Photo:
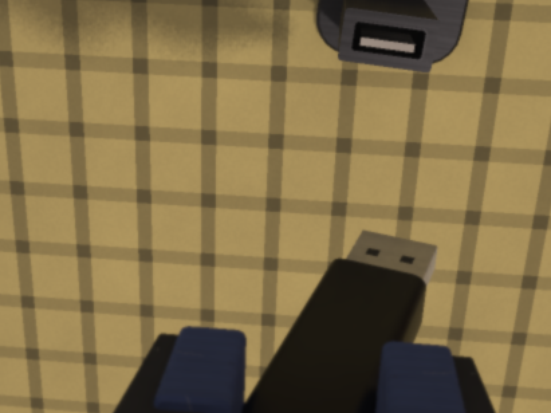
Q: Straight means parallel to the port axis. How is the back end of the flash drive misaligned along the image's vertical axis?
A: Tilted down
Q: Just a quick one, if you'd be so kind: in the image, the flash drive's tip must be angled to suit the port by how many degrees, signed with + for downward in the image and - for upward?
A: +9.3°
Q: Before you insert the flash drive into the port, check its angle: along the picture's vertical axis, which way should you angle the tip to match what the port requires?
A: Down
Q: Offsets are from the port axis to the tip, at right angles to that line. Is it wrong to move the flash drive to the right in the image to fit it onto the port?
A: Yes
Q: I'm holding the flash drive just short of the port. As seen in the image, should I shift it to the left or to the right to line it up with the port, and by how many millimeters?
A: To the left, 1.7 mm
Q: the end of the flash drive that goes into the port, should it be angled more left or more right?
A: left
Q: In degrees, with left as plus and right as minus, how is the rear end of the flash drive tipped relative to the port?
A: +17.8°
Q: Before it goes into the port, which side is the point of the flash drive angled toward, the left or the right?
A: It's angled toward the right.
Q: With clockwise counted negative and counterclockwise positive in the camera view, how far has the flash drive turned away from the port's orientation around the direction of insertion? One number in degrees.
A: +4.9°
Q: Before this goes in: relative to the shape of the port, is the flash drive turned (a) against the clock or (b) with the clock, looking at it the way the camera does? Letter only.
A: a
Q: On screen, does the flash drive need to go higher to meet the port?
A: Yes
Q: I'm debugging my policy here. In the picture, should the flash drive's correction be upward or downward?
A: Upward
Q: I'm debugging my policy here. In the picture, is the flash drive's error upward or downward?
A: Downward
